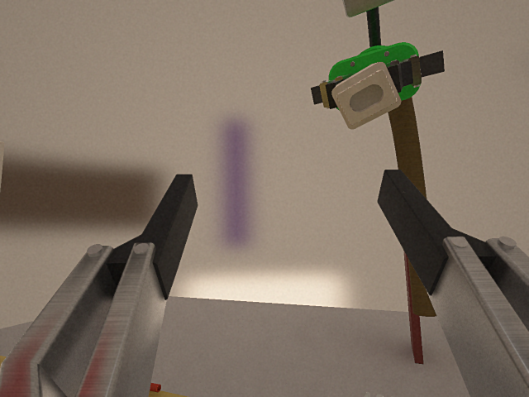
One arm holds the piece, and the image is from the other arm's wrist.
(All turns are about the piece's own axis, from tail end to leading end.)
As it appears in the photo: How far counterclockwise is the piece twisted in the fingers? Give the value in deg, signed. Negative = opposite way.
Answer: 15
